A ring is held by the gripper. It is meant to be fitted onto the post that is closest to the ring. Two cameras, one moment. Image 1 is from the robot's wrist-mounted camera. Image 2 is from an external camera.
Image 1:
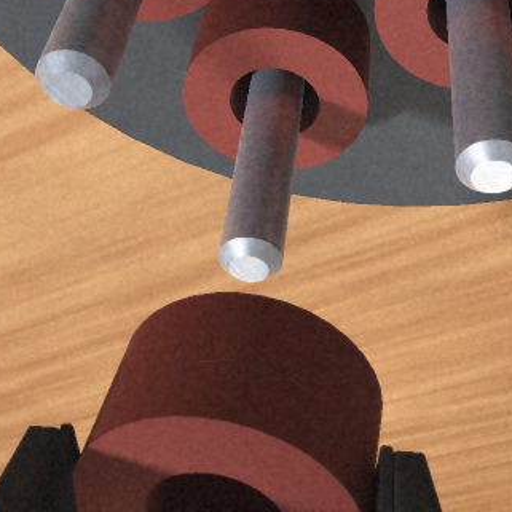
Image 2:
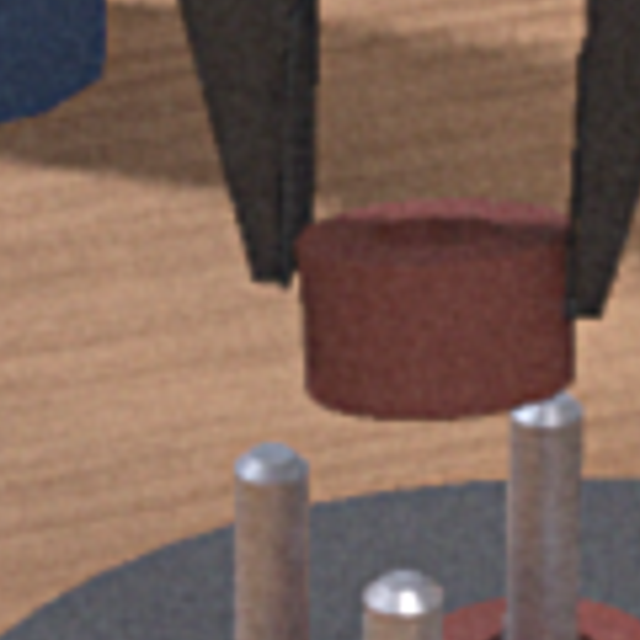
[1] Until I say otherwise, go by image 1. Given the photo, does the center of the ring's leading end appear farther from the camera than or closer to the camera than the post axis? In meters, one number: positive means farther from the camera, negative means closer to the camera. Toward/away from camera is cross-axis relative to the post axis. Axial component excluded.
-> -0.0049
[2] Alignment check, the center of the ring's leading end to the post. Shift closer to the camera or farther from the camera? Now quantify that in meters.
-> Farther, 0.0049 m
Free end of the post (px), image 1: (248, 269)
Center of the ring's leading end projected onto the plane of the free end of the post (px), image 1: (271, 244)
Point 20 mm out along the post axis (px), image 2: (405, 395)
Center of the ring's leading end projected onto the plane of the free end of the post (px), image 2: (438, 562)
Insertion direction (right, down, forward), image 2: [0.03, 0.86, 0.51]
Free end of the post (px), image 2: (403, 582)
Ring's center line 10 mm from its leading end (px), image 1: (229, 473)
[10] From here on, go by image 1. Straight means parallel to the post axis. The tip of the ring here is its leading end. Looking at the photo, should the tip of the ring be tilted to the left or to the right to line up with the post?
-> To the left.
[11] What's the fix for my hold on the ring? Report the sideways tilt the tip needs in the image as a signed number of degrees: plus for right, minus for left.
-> -6°
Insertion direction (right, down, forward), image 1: [0.09, -0.66, 0.74]
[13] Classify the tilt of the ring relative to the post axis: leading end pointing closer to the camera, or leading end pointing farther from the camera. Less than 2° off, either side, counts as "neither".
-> Farther
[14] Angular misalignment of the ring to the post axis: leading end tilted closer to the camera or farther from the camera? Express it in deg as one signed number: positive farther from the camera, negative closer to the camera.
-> +9
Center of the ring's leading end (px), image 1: (251, 390)
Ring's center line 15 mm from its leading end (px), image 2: (433, 232)
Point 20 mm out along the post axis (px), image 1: (225, 421)
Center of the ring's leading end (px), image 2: (440, 384)
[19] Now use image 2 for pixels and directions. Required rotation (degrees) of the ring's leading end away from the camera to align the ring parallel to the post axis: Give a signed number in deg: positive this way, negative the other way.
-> +10
